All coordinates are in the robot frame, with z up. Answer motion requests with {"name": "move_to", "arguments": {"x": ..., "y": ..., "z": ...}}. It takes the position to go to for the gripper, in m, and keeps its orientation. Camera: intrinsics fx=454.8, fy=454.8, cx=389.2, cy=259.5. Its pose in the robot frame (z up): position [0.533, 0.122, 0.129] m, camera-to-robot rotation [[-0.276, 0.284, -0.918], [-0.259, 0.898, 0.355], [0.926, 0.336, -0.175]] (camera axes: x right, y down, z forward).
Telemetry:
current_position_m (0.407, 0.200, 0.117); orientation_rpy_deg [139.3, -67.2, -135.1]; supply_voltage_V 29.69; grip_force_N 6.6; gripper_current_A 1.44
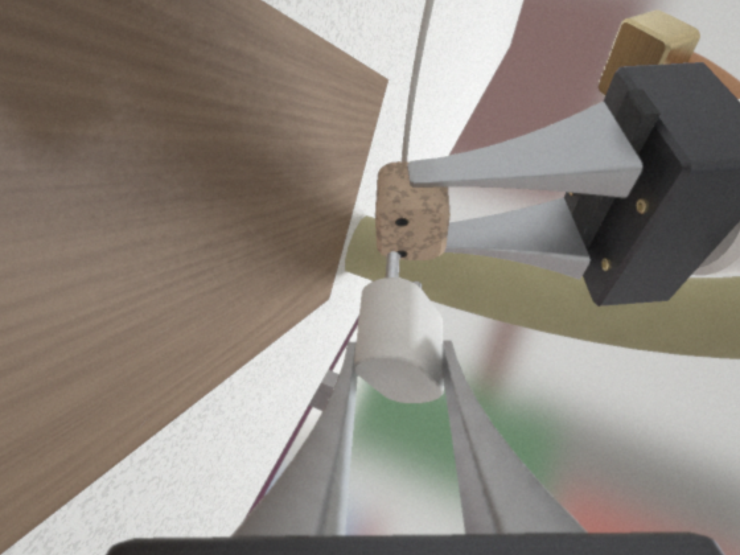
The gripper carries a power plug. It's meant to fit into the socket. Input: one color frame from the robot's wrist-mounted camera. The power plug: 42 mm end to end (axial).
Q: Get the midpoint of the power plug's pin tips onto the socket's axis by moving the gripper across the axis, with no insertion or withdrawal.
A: {"name": "move_to", "arguments": {"x": 0.406, "y": 0.202, "z": 0.116}}
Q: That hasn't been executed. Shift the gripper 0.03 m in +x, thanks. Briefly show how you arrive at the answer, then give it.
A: Now at (0.407, 0.200, 0.117)
Move by (0.030, 0.000, 0.000)
x: 0.407 + 0.030 = 0.437
y: 0.200 + 0.000 = 0.200
z: 0.117 + 0.000 = 0.117
=> {"name": "move_to", "arguments": {"x": 0.437, "y": 0.200, "z": 0.117}}
